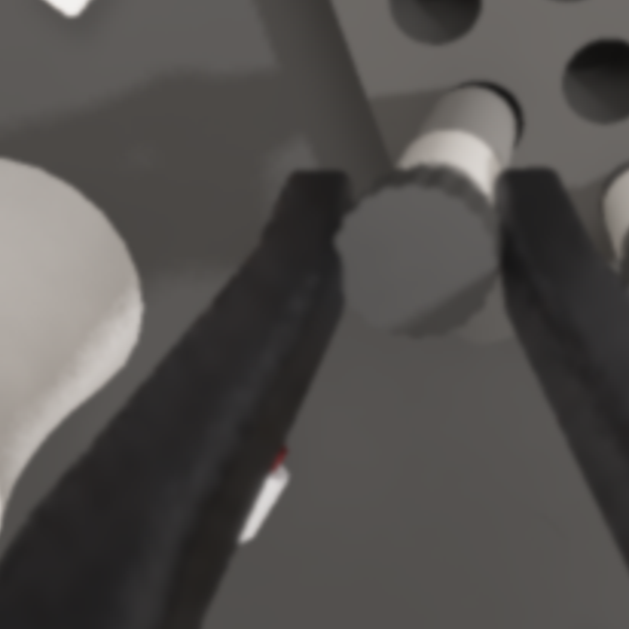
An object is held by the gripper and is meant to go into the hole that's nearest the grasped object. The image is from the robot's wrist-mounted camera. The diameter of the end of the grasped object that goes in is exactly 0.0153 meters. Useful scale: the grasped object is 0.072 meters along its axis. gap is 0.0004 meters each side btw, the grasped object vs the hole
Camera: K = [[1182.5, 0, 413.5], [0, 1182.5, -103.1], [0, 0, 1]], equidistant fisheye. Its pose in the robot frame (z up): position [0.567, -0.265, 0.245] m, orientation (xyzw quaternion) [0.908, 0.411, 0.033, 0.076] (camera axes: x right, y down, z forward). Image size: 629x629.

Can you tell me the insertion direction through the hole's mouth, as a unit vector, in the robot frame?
[0.00, 0.00, -1.00]

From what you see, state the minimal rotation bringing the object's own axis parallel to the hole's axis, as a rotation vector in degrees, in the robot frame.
[-1, 11, 0]

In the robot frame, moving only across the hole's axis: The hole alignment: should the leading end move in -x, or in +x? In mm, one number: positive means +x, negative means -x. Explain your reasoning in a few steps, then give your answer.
Move right ≈ 1.3 mm, along [0.55, 0.83, 0.00]
Move away from the camera ≈ 0.1 mm, along [0.83, -0.55, 0.00]
x: 1.3 × 0.55 + 0.1 × 0.83 = 0.8 mm
Answer: 0.8

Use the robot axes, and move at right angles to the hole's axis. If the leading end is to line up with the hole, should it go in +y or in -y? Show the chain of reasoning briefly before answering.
Move right ≈ 1.3 mm, along [0.55, 0.83, 0.00]
Move away from the camera ≈ 0.1 mm, along [0.83, -0.55, 0.00]
y: 1.3 × 0.83 + 0.1 × -0.55 = 1.0 mm
Answer: +y

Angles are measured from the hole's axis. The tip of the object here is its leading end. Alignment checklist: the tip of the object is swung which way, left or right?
right

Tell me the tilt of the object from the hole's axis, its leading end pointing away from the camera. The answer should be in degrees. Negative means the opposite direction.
9

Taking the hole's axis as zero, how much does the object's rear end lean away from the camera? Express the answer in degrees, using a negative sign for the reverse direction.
-9

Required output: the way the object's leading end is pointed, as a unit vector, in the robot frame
[0.19, 0.01, -0.98]

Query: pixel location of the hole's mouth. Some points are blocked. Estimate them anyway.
[478, 123]

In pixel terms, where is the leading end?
[471, 129]

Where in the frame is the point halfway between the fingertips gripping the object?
[423, 206]

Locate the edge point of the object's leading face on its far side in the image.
[475, 167]

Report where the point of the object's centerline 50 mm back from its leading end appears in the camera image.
[436, 210]

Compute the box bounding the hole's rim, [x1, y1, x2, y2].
[432, 80, 524, 166]

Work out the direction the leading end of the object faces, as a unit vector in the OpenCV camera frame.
[0.14, -0.03, 0.99]

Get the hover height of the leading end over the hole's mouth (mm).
2.4 mm

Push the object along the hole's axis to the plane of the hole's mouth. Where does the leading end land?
[471, 124]

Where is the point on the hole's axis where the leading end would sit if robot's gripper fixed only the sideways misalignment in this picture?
[479, 128]
